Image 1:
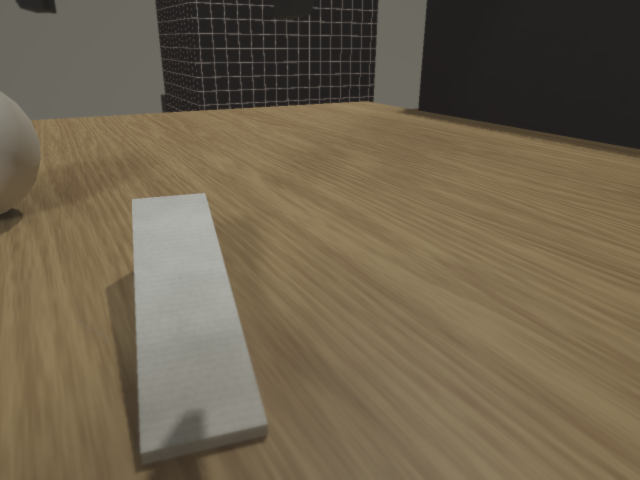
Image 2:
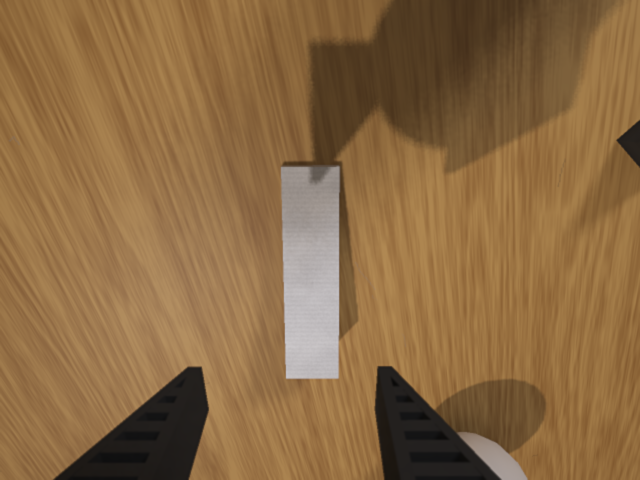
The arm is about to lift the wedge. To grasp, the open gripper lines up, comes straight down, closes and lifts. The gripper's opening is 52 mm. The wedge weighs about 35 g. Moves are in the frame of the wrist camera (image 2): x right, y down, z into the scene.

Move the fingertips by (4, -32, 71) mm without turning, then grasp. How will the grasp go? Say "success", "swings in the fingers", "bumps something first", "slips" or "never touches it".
success

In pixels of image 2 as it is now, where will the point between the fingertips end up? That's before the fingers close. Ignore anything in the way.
(310, 266)

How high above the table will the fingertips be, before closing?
7 mm

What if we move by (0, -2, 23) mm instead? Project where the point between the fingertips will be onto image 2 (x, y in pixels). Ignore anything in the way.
(295, 359)

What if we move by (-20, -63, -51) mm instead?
(154, 139)

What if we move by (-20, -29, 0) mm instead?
(223, 292)

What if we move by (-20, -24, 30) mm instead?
(244, 295)
